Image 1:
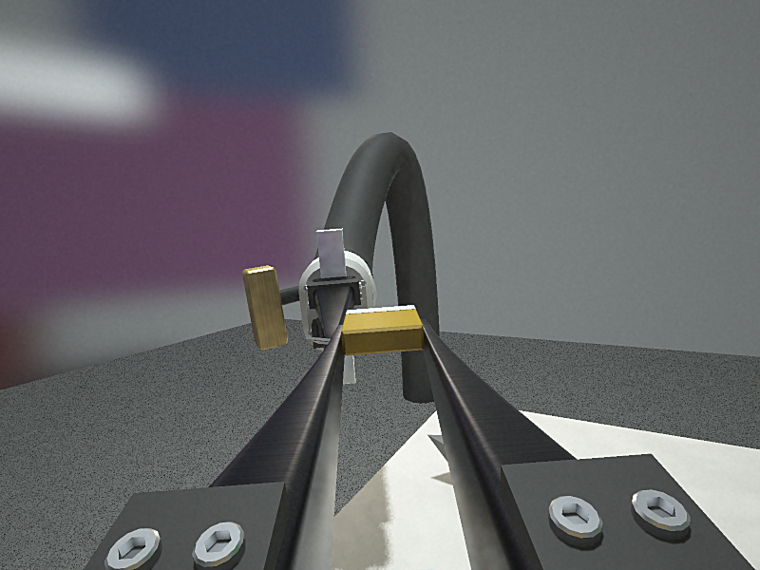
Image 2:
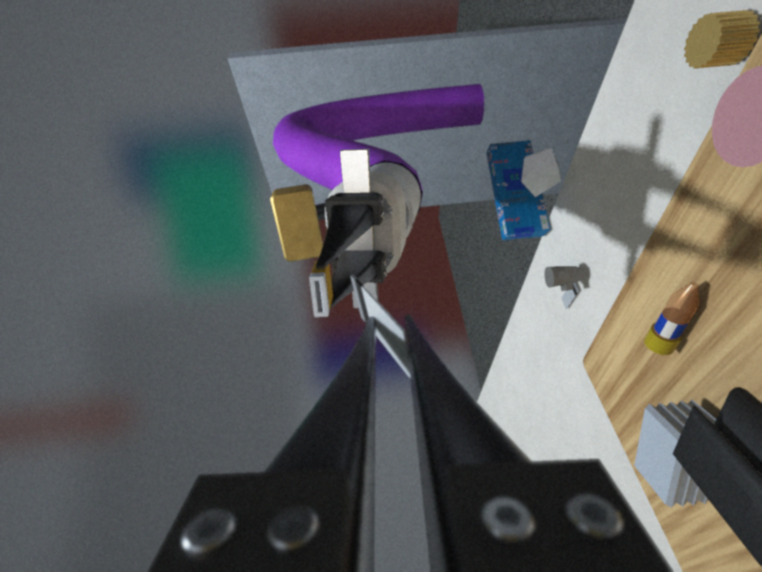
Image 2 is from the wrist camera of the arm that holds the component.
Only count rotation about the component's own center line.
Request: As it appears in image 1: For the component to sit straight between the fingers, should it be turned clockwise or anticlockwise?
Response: Anticlockwise
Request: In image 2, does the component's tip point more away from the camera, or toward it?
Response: Away
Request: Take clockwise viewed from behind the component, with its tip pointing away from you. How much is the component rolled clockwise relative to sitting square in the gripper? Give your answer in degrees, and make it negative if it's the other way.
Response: -9
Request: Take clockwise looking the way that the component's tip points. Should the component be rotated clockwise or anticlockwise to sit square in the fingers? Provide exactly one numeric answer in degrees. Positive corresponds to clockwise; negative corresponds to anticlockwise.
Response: 9
